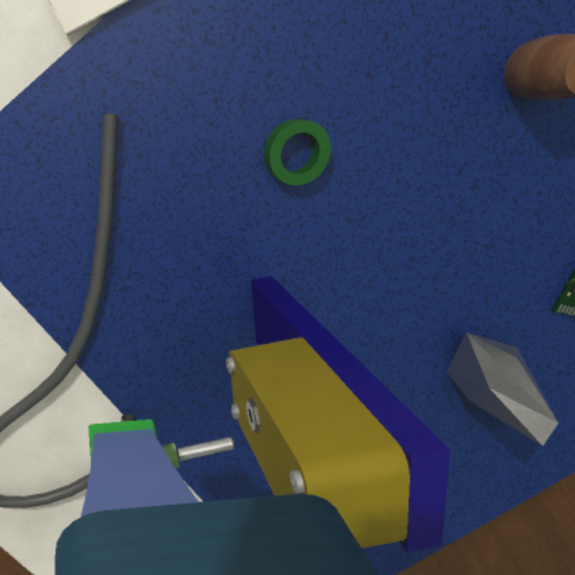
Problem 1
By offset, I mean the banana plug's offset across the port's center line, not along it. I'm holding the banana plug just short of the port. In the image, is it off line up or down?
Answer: down
